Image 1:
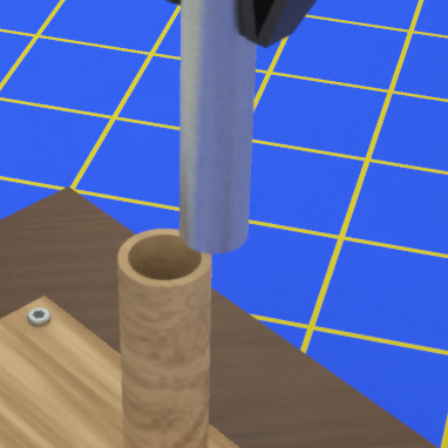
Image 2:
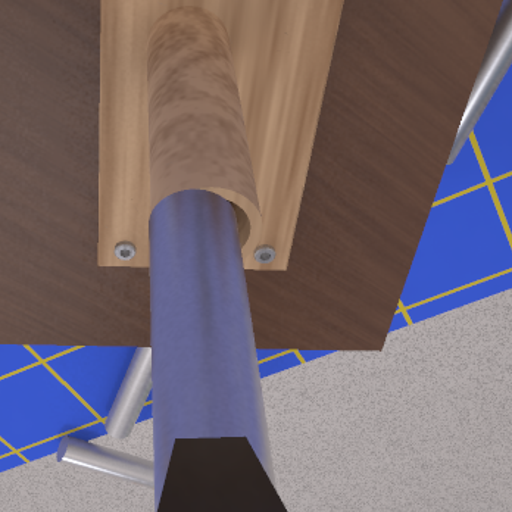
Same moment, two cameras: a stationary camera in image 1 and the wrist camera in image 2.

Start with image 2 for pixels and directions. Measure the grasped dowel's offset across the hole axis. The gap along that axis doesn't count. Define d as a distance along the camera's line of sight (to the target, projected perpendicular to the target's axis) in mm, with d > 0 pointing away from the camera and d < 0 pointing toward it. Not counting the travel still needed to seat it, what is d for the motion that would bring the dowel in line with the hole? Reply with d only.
7.8

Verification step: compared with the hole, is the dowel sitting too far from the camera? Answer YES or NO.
NO

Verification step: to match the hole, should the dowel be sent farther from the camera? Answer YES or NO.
YES

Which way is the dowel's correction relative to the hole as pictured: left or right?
Right

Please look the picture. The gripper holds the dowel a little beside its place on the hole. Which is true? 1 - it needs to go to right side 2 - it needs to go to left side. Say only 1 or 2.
1
